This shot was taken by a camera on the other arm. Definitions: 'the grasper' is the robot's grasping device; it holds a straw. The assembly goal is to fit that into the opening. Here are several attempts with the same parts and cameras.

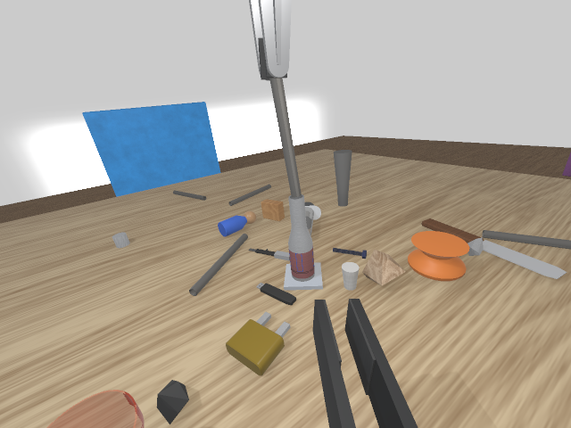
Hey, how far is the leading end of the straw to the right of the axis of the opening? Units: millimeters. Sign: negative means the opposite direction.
+0.2
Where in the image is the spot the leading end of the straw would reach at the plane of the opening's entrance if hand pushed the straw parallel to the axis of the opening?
(296, 196)
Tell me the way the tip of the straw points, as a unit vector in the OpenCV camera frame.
[0.18, 0.87, 0.45]

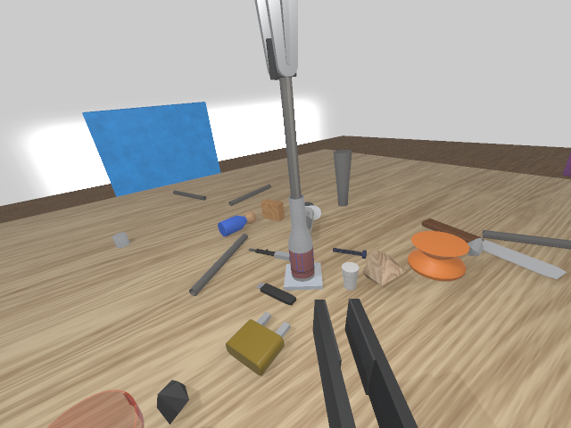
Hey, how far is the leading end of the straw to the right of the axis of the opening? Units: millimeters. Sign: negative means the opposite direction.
-0.2
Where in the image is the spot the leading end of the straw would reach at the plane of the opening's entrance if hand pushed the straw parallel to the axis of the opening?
(296, 196)
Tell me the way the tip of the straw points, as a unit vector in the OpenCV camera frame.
[0.10, 0.91, 0.41]

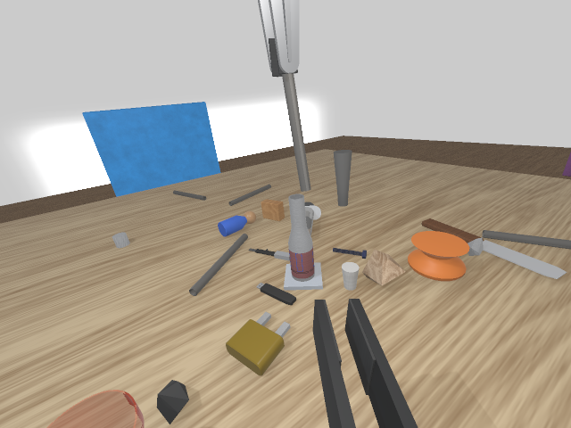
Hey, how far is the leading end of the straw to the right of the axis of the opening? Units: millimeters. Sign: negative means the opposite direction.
+10.1
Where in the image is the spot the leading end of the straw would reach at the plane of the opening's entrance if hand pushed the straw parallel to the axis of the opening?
(306, 195)
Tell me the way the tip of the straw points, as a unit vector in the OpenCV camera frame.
[0.17, 0.95, 0.26]

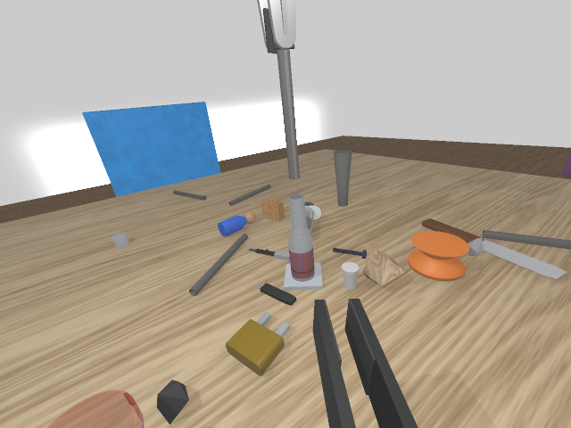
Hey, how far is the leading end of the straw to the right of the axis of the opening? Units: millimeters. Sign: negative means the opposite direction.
0.0
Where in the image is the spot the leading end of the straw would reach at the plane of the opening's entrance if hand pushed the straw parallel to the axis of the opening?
(296, 196)
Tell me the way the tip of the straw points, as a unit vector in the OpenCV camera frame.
[0.10, 0.91, 0.41]

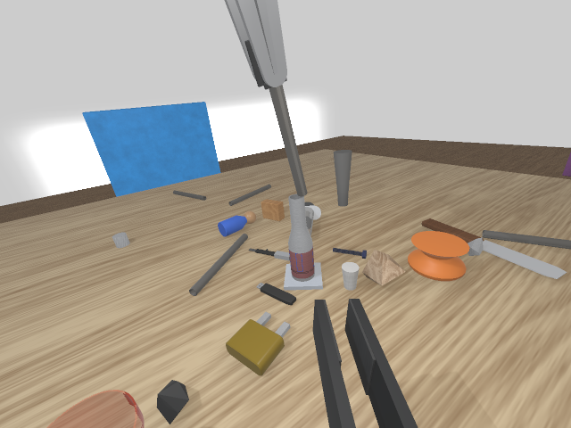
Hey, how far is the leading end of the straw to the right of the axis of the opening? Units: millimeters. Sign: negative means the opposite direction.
+6.4
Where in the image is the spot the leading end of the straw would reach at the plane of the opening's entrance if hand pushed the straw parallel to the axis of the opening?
(302, 195)
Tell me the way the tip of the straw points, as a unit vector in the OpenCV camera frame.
[0.24, 0.71, 0.67]
